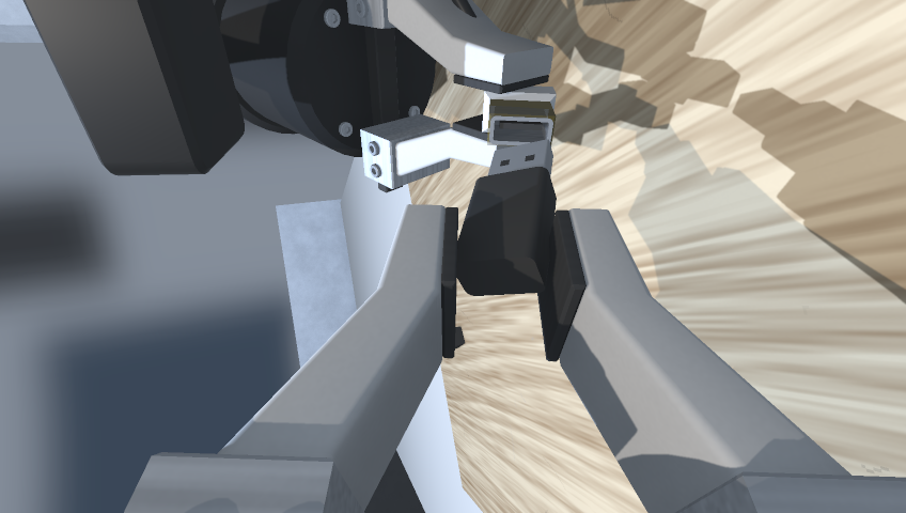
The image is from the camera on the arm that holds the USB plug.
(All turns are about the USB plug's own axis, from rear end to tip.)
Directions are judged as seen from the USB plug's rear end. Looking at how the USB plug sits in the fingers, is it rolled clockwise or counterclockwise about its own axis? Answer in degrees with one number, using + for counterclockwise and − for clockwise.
23
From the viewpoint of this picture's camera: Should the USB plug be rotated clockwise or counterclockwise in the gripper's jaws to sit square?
clockwise
